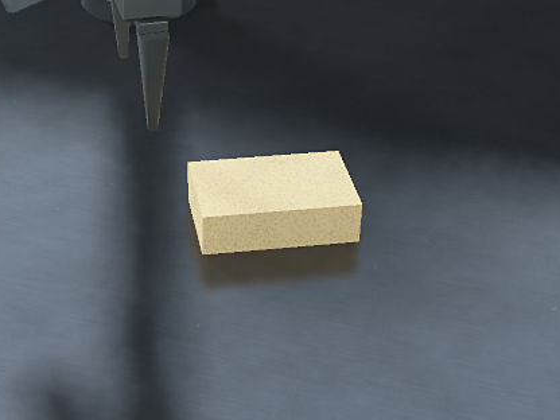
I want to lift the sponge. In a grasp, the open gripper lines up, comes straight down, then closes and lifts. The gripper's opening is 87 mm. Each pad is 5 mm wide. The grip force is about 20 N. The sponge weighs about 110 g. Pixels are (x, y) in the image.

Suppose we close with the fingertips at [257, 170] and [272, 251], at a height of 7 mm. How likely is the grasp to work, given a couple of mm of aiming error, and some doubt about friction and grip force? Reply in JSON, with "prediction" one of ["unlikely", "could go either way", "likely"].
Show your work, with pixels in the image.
Way in: clear.
The fingers overlap it by 18 mm from their tips.
Width at the pads: 59 mm
Once gripped, the pads press on it about 5° from head-on.
Weight: about 110 g
Center of mass: [272, 201], 4 mm horizontally from the middle of where it's gripped
The pads can hold that.
Answer: {"prediction": "likely"}
